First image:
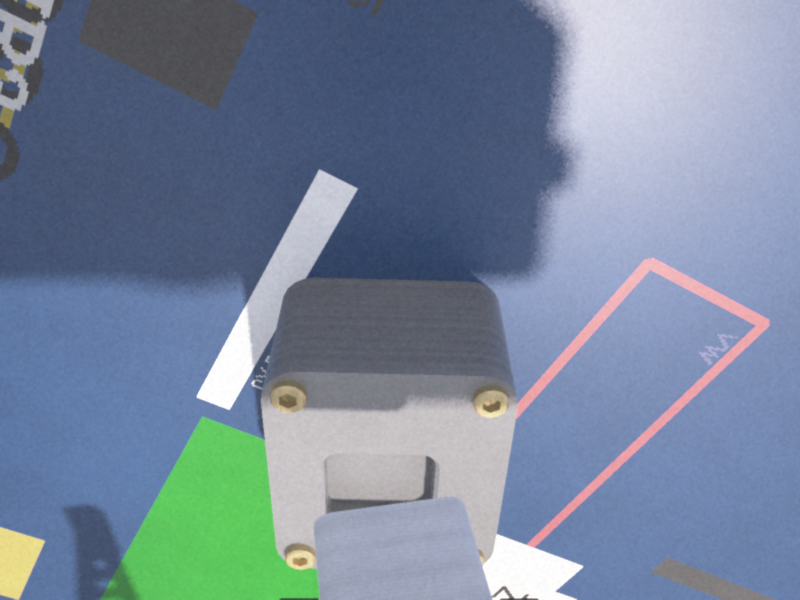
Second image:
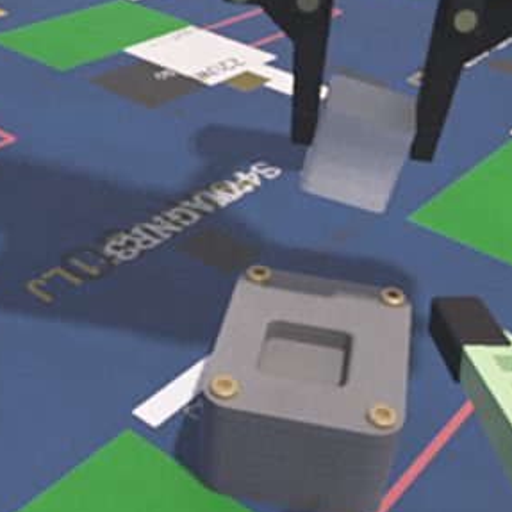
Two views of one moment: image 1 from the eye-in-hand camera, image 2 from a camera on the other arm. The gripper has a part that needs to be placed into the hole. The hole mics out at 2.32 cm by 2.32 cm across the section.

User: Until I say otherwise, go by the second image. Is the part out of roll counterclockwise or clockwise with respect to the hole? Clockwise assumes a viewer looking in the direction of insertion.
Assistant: Counterclockwise
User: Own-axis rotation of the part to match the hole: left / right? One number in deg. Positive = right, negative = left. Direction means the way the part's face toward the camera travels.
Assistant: -2
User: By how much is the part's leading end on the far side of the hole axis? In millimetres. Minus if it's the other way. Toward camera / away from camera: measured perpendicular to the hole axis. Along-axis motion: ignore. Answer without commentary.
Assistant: 28
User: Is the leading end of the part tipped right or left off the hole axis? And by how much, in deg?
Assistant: Left, 10°
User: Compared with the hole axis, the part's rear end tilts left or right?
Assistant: Right
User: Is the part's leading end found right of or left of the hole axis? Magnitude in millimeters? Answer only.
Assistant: Right, 3 mm
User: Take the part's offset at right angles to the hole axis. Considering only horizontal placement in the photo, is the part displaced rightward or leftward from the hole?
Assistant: It's displaced rightward.
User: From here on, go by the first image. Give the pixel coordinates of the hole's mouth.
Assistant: [379, 494]
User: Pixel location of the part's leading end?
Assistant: [390, 552]
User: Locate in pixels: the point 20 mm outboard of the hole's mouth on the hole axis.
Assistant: [376, 577]
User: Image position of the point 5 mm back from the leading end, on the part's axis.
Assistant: [395, 581]
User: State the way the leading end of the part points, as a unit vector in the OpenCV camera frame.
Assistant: [-0.17, -0.57, 0.81]
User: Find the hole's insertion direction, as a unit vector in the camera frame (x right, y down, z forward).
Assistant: [0.00, -0.58, 0.82]
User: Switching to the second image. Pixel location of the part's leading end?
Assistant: [344, 180]
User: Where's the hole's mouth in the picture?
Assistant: [306, 349]
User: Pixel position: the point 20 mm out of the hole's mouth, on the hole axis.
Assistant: [315, 287]
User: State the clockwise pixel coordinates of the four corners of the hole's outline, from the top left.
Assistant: [269, 315], [354, 330], [346, 387], [254, 370]
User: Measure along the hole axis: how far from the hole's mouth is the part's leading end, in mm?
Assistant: 35 mm
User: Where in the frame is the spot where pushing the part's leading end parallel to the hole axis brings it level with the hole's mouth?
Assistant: [326, 289]
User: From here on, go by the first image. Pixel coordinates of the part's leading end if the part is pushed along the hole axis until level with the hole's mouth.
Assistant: [392, 395]
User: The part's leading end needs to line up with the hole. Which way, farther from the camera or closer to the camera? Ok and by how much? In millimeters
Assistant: Farther, 28 mm
